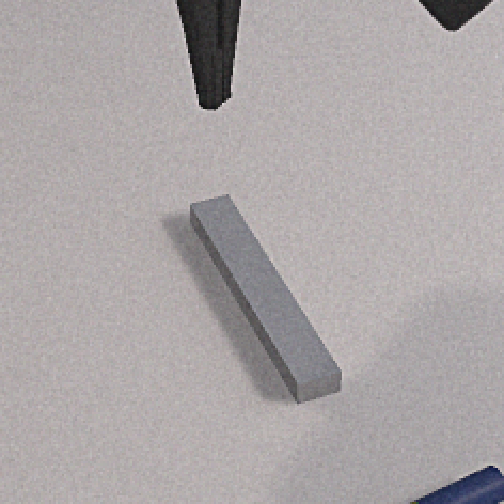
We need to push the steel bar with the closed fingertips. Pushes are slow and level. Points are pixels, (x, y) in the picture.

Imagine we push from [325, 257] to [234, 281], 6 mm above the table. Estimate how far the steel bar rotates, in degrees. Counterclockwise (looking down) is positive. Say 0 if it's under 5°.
21

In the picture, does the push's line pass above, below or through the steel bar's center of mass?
Above it

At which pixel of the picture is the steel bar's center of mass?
[260, 292]

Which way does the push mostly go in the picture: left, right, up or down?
left
